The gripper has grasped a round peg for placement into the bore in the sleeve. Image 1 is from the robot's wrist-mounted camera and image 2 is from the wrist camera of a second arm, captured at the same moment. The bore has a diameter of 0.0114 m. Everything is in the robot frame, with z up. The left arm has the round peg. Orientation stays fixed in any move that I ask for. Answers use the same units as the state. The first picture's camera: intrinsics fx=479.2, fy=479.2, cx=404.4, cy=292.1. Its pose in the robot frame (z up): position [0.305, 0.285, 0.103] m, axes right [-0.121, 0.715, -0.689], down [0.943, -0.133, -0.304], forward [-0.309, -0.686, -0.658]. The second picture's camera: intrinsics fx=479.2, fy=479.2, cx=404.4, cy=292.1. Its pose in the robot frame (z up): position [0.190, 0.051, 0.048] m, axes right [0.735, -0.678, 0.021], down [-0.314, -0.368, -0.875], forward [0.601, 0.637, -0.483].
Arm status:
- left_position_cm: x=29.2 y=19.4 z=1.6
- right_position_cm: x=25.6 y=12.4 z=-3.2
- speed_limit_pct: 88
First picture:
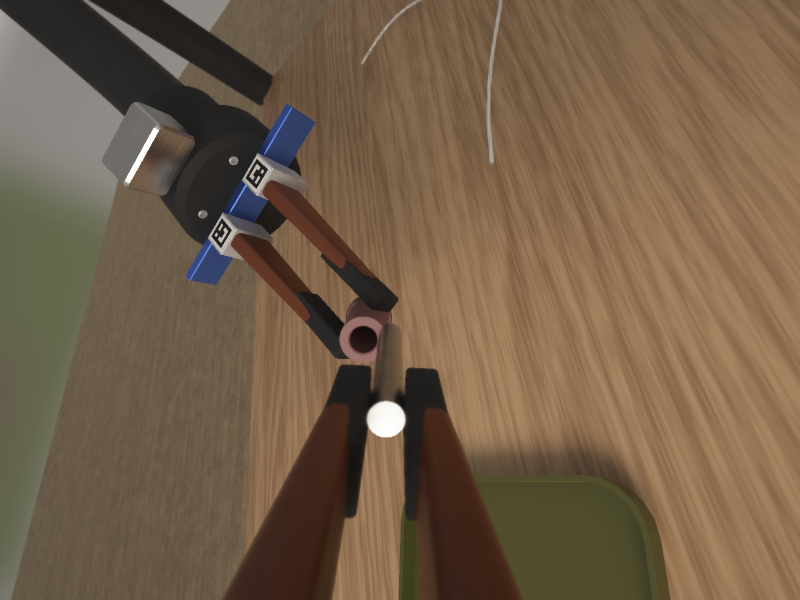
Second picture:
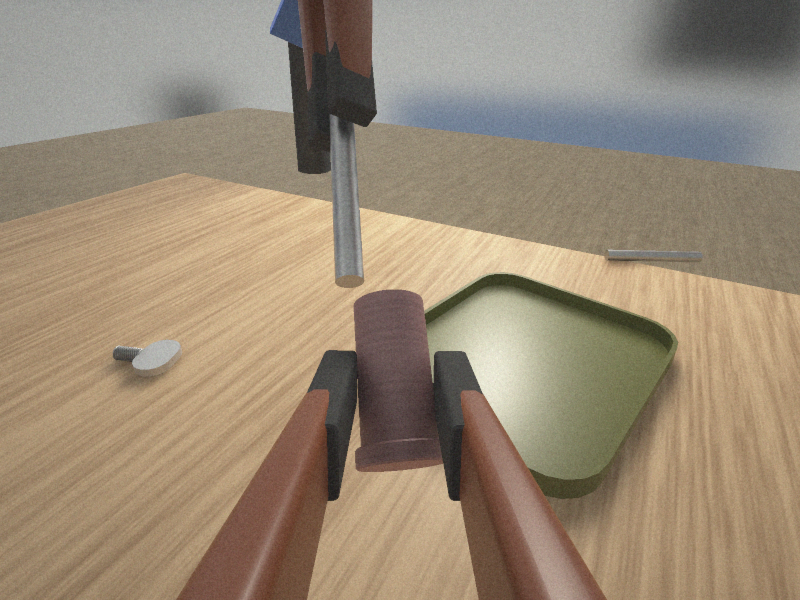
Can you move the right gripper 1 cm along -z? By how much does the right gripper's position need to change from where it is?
x=0.0 y=0.0 z=-1.0
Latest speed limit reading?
88%
